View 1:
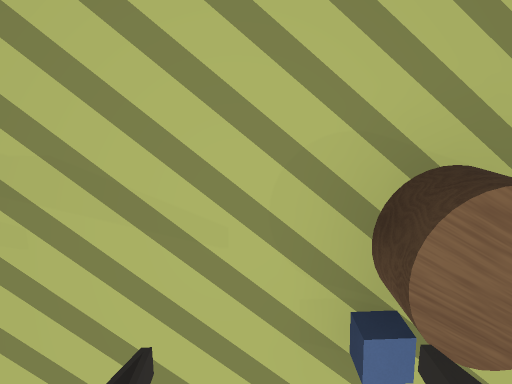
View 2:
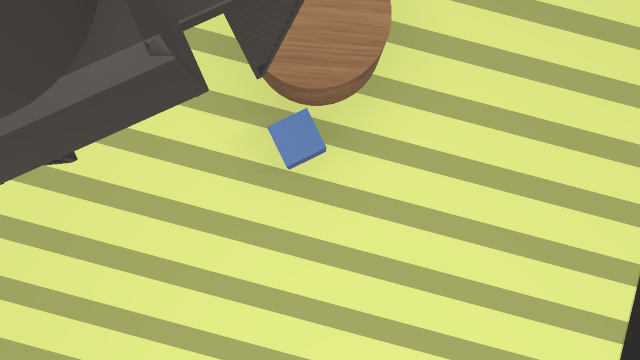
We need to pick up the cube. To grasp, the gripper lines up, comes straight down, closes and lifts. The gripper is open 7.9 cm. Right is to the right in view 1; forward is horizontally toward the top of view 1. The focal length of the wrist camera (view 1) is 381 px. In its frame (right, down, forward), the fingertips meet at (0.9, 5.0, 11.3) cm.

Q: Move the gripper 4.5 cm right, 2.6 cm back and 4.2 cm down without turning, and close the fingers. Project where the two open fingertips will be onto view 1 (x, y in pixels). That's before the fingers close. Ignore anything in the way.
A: (289, 347) and (476, 345)

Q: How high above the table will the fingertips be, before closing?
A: 1.3 cm

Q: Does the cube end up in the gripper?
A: Yes.

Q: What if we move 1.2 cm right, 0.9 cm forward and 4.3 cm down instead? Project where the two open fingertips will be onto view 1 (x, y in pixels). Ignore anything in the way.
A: (208, 270) and (404, 269)

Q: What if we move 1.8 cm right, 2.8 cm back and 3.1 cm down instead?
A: (222, 371) and (423, 369)

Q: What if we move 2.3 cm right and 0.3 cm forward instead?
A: (230, 349) and (497, 347)

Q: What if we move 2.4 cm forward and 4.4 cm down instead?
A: (177, 233) and (377, 232)
